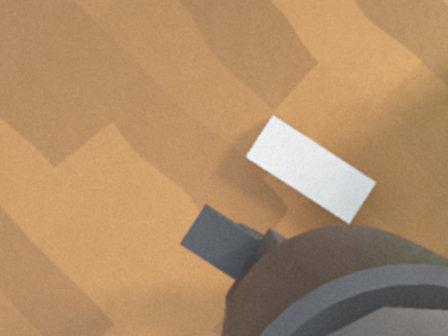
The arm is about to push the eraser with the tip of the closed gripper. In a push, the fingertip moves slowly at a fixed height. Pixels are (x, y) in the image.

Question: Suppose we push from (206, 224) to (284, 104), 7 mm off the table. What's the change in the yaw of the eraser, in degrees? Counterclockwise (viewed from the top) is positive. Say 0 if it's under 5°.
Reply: -57
